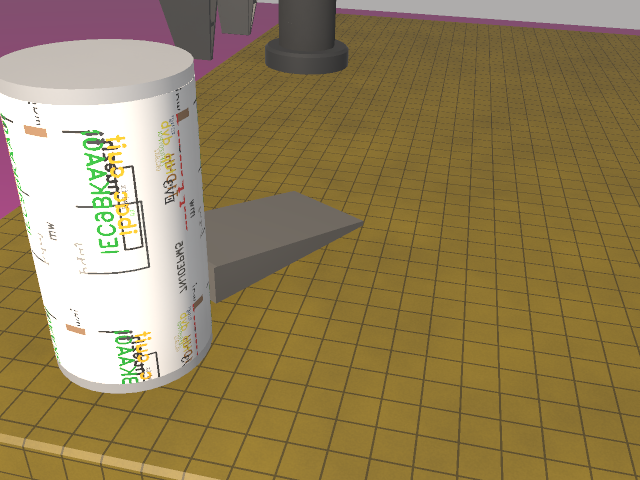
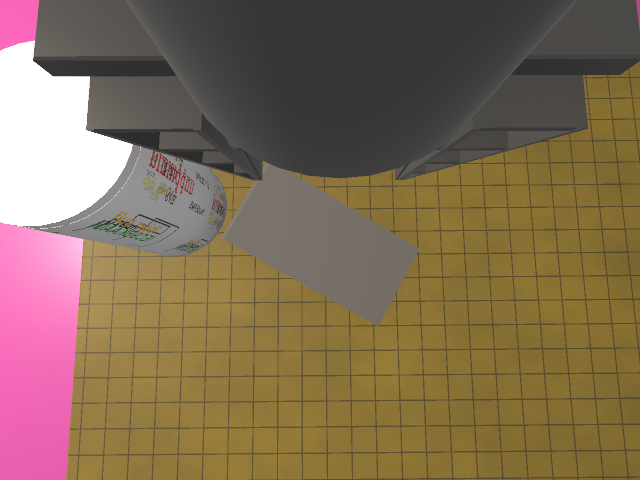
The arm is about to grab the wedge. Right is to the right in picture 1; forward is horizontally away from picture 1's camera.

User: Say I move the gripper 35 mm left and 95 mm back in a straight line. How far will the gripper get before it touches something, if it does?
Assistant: About 34 mm
